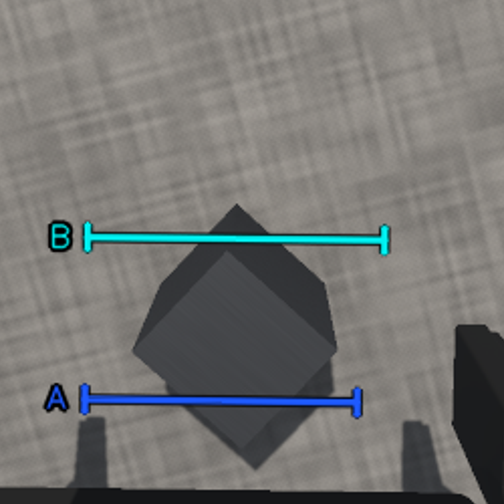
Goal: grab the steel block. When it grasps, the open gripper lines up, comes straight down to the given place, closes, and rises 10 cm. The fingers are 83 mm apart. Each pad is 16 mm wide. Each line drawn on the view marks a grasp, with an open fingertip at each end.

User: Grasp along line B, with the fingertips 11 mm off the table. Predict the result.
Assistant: It slips out as the fingers close.
